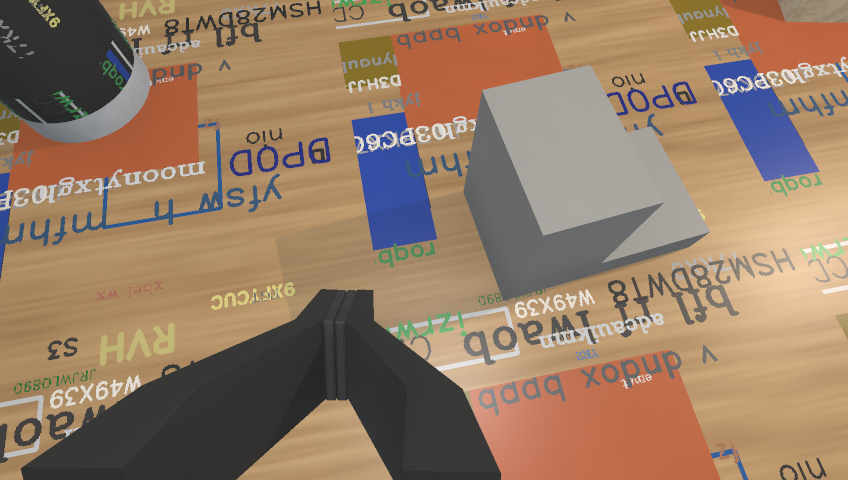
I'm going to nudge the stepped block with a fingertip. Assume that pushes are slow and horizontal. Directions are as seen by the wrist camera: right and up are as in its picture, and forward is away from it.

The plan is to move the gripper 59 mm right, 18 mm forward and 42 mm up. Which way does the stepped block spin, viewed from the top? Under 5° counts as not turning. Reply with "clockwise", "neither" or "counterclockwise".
neither

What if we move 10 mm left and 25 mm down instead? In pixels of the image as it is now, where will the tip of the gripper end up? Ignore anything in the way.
[312, 417]

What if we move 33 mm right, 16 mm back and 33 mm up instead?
[477, 196]

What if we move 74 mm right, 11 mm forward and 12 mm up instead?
[607, 278]

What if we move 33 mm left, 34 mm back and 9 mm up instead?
[156, 312]
